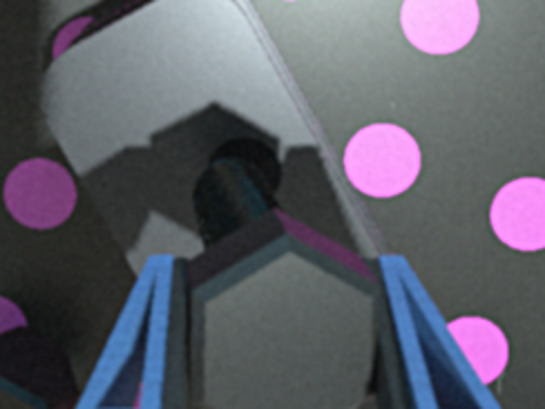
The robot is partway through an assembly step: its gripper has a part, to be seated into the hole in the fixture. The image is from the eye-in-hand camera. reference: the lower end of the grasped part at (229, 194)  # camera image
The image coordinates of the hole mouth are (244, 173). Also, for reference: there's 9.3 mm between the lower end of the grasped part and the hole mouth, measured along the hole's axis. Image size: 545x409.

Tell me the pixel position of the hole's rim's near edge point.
(243, 136)
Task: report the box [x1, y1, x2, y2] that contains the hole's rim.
[206, 137, 281, 210]
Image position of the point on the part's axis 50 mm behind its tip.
(274, 310)
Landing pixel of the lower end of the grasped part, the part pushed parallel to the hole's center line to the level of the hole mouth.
(229, 177)
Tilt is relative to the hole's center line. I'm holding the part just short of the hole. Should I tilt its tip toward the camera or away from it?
Toward the camera.
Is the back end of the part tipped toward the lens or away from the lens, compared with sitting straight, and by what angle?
Toward the lens, 4.8°
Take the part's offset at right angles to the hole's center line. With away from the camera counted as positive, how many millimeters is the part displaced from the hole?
0.8 mm
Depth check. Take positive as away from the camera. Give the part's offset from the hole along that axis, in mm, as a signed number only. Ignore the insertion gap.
+0.8
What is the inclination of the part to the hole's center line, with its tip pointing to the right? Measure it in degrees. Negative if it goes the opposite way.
-7.5
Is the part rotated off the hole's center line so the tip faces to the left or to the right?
Left
